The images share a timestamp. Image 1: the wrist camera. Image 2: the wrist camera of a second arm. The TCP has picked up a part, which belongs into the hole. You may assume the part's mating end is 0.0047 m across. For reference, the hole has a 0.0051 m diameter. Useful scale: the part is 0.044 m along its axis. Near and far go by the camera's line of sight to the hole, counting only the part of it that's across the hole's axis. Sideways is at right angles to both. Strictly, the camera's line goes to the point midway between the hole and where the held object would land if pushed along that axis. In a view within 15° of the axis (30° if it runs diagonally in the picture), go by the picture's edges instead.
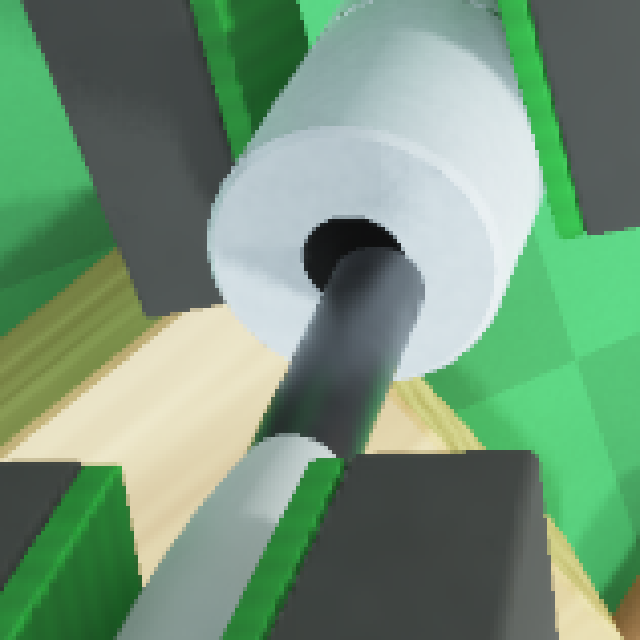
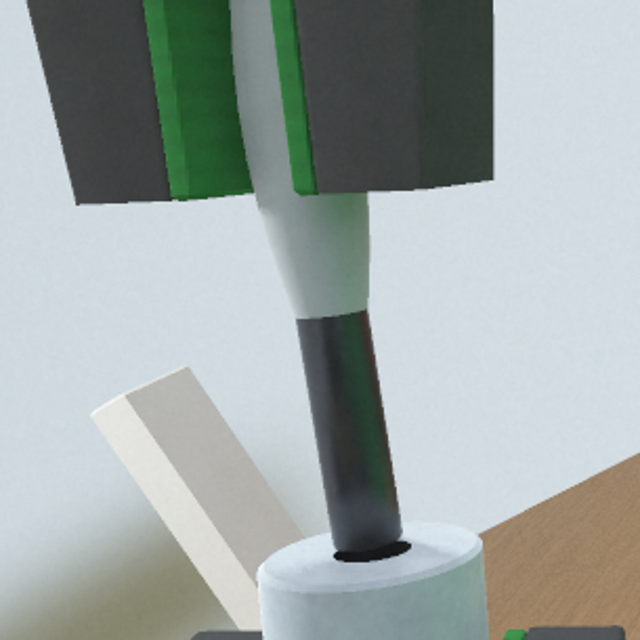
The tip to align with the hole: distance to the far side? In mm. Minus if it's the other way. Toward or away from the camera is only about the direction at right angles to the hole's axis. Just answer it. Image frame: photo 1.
-1
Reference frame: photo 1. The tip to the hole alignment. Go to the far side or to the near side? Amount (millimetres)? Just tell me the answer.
near side, 1 mm
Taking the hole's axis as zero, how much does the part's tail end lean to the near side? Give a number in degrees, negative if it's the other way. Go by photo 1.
+3.8
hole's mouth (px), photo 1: (354,261)
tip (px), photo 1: (378,286)
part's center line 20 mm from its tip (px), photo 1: (269,534)
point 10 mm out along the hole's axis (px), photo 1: (291,381)
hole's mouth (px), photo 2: (372,550)
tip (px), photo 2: (368,540)
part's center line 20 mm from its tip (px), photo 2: (323,259)
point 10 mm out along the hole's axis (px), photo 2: (360,409)
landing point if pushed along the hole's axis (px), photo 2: (369,544)
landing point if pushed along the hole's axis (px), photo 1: (380,284)
